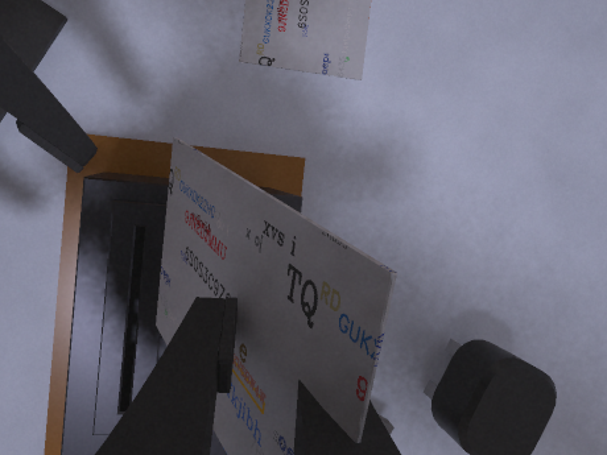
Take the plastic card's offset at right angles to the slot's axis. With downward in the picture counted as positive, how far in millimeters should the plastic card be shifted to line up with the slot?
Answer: +27 mm
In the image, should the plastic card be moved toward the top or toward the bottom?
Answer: Bottom
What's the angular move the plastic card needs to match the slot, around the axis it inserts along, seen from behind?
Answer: 2 degrees clockwise
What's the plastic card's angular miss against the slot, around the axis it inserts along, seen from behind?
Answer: 2 degrees counterclockwise
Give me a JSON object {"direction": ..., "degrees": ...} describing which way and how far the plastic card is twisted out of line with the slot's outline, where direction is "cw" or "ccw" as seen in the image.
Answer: {"direction": "ccw", "degrees": 2}
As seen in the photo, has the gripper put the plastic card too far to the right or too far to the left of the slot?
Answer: It has put it too far to the right.
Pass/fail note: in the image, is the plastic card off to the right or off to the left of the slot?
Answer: Off to the right
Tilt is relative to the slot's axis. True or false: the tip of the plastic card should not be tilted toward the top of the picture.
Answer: True
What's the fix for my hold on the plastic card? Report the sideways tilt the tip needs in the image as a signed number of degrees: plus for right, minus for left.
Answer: 16°
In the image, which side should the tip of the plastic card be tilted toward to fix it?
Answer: Right
